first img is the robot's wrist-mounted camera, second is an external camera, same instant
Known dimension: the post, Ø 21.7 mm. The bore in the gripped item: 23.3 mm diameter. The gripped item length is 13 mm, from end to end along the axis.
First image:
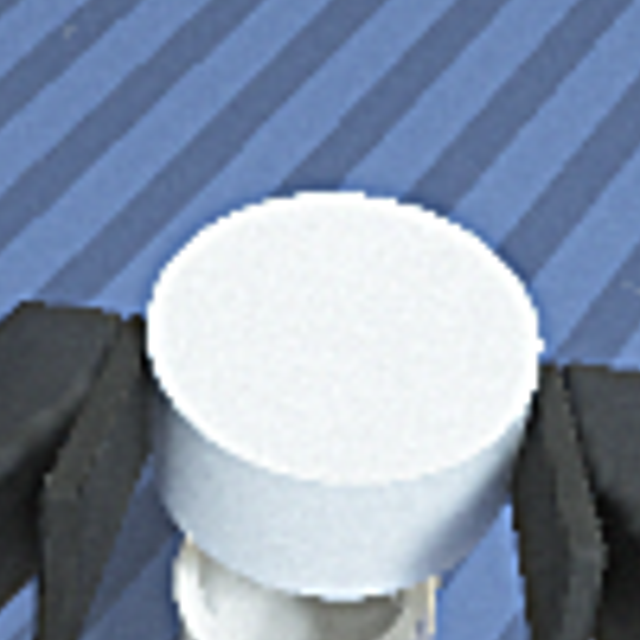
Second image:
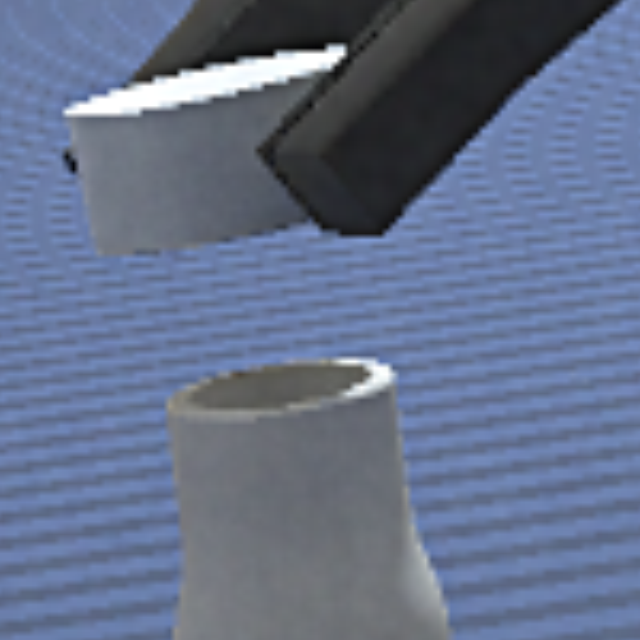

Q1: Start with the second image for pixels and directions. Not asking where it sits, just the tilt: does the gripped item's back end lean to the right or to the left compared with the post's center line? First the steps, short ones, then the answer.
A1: Bottom at [238, 221]
10 mm back along its center line: [217, 117]
If it were straight, that would be at [225, 116]
The difference has a component of 8.3 px to the left
At about 10.7 px/mm, that's 8.3 / 10.7 = 0.8 mm
Its back end leans asin(0.8 / 10) = 5° that way, so its bottom points to the right
Final answer: Left
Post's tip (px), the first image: [306, 570]
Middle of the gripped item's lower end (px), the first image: [331, 449]
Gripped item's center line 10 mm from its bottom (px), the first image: [341, 361]
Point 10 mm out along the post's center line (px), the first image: [304, 501]
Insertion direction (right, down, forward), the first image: [0.01, 0.60, 0.80]
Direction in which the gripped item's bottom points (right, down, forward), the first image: [-0.07, 0.63, 0.78]
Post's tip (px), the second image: [279, 385]
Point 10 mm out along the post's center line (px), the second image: [266, 281]
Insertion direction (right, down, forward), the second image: [0.12, 0.99, 0.06]
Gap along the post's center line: 15.8 mm
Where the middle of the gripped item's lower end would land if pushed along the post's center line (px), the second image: [259, 385]
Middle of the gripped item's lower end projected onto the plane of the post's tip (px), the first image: [332, 563]

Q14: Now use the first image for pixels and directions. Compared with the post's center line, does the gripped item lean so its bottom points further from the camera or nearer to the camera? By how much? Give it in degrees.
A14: 2° nearer
